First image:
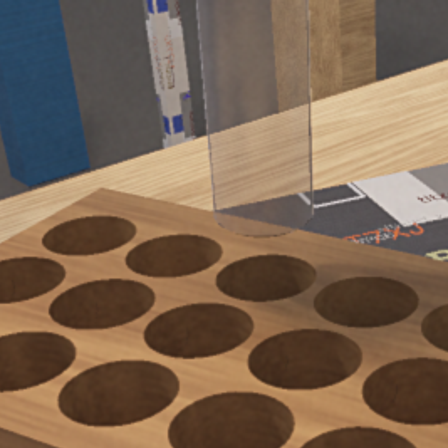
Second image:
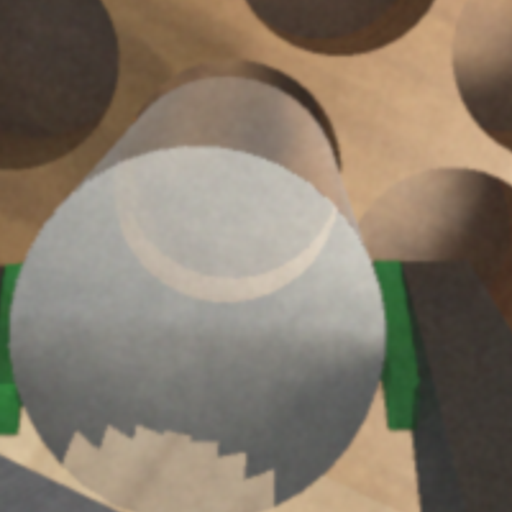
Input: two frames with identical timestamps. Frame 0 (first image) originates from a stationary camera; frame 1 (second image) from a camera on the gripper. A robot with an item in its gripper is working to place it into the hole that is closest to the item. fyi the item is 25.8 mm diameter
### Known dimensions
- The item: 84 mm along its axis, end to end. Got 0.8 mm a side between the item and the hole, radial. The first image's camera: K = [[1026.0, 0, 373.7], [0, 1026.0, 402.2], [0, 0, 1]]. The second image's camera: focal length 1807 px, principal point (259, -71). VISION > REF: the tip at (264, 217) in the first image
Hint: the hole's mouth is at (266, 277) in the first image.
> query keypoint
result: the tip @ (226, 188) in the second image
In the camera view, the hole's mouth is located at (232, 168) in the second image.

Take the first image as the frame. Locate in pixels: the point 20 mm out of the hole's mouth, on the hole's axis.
(259, 208)

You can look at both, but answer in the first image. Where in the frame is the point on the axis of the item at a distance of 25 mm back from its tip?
(259, 124)

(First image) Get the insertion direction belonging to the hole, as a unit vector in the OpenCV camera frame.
[0.02, 0.82, 0.57]

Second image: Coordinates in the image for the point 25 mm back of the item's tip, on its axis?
(220, 217)

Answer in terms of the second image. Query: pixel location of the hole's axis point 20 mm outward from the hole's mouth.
(234, 191)

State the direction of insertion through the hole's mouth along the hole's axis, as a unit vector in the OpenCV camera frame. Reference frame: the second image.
[-0.03, 0.00, 1.00]

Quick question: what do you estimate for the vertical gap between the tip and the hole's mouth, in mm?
17.7 mm

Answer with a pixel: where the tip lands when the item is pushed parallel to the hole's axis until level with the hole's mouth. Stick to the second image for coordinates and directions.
(224, 168)

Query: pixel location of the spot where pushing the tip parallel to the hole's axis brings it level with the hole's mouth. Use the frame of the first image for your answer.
(269, 277)

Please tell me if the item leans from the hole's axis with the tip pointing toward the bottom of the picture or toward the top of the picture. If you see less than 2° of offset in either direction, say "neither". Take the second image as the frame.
neither

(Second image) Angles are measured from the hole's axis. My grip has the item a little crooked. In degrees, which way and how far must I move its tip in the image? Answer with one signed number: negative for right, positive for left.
2.1°

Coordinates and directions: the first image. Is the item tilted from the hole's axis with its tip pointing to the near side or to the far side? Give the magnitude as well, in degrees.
far side, 1.6°
